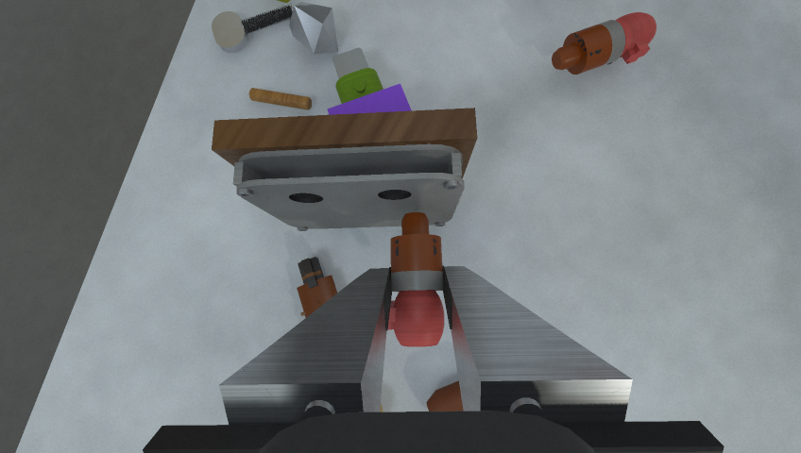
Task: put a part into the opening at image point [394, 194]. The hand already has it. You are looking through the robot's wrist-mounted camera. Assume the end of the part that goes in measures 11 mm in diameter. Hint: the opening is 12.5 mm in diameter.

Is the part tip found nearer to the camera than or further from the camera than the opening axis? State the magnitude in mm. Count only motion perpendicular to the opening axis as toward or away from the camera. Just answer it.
13.7 mm further
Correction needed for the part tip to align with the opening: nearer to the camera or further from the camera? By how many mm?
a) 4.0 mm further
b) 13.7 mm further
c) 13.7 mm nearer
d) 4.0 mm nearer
c
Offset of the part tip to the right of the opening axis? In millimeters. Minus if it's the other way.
7.6
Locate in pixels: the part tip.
(414, 214)
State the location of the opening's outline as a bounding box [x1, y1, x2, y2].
[377, 189, 411, 199]
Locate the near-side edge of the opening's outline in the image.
(393, 189)
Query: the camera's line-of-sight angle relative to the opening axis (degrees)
72
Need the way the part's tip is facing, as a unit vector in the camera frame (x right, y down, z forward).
[-0.02, -0.98, 0.21]
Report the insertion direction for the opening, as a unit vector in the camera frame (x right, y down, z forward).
[-0.02, -0.98, 0.21]
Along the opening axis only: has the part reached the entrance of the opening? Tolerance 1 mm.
no
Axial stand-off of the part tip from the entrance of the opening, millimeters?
4.4 mm
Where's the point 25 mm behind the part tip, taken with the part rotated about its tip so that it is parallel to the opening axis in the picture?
(416, 276)
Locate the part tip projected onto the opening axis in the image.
(394, 206)
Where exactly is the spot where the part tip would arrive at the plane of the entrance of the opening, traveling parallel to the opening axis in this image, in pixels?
(414, 204)
